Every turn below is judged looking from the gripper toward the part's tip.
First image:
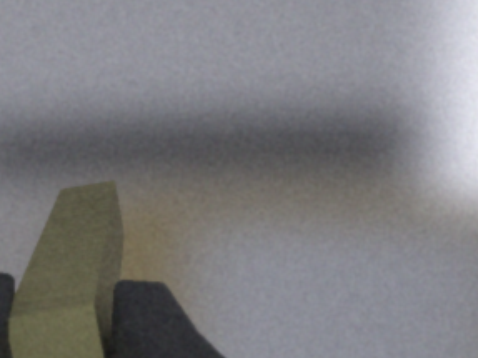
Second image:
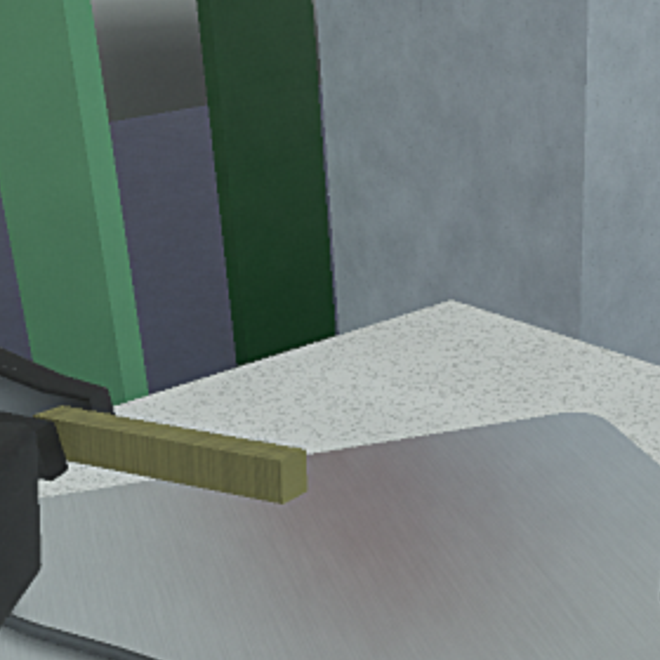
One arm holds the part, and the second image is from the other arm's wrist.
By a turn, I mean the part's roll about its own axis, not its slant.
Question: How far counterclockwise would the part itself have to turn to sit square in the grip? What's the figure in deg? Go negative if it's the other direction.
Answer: -14

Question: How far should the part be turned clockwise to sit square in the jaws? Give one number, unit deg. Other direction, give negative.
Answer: 14
